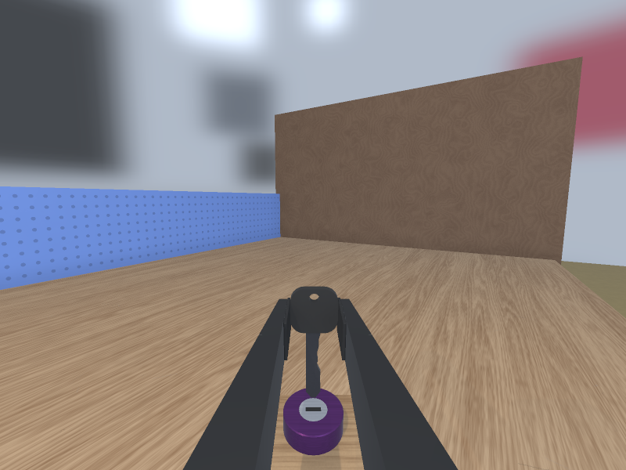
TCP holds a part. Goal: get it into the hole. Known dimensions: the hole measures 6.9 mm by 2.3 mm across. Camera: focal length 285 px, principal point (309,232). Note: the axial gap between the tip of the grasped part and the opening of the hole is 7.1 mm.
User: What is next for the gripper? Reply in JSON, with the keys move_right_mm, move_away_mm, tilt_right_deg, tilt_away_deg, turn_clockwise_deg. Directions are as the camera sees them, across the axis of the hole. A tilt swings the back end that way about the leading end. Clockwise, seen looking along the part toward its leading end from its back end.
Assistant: {"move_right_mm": 0.0, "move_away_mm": 0.0, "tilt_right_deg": 0, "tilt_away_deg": 0, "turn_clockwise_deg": 0}
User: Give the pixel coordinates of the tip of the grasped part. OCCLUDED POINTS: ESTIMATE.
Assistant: (313,395)
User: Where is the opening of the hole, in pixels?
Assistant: (313,409)
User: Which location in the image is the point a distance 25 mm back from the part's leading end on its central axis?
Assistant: (313,345)
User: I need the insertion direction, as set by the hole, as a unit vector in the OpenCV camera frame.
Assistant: [0.00, 0.98, 0.21]
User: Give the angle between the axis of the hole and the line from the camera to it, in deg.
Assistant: 46
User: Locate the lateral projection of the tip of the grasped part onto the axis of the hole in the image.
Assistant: (313,395)
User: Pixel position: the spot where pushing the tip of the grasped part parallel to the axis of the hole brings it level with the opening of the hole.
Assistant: (313,409)
